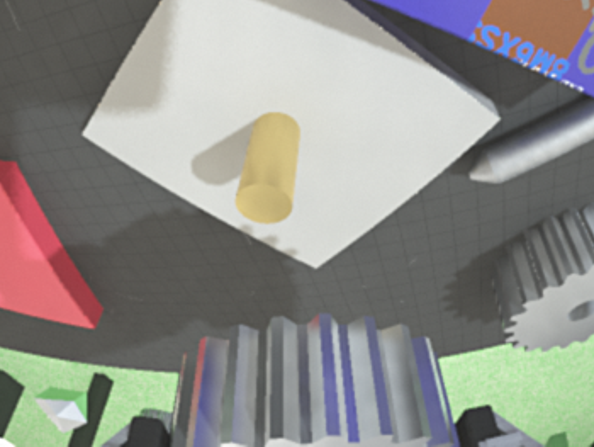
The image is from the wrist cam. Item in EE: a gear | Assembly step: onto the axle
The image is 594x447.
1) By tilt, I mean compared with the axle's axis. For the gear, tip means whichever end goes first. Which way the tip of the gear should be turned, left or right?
It should be turned to the right.

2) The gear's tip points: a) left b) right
a

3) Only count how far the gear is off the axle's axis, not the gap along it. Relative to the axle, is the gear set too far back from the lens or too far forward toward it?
Too far back from the lens, 35 mm.

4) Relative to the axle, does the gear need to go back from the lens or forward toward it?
Forward toward the lens, 35 mm.

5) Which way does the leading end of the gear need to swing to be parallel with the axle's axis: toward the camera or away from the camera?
toward

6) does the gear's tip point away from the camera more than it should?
yes
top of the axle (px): (263, 204)
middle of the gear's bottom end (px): (309, 381)
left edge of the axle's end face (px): (234, 201)
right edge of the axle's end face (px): (292, 207)
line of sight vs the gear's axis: 63.6 degrees
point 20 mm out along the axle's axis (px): (248, 287)
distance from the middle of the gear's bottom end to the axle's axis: 37 mm
